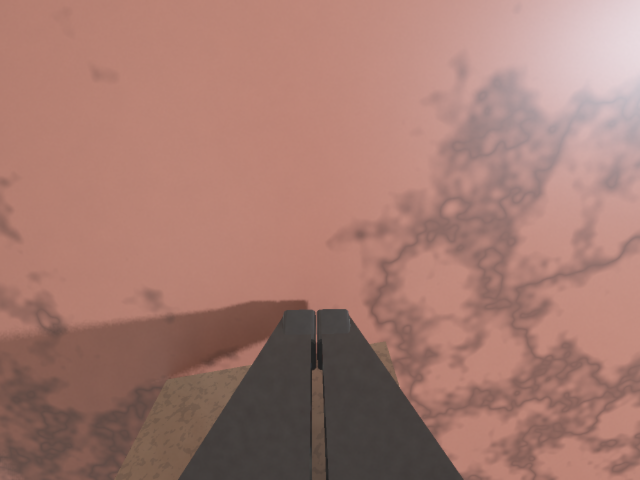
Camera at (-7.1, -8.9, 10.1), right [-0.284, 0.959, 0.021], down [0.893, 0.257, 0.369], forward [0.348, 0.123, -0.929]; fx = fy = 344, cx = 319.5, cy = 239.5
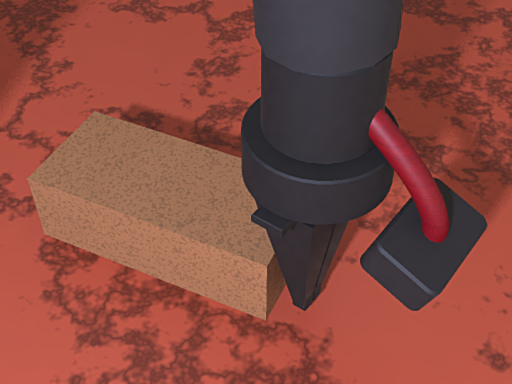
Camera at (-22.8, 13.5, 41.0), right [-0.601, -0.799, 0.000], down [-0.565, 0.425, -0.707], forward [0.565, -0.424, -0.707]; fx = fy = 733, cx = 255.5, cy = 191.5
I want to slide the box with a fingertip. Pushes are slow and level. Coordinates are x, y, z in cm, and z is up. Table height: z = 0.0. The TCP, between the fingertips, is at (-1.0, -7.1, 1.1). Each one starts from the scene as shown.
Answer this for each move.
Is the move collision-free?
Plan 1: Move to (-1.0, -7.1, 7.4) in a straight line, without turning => Yes
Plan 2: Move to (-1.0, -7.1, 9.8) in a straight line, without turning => Yes
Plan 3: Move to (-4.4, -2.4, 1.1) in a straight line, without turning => Yes
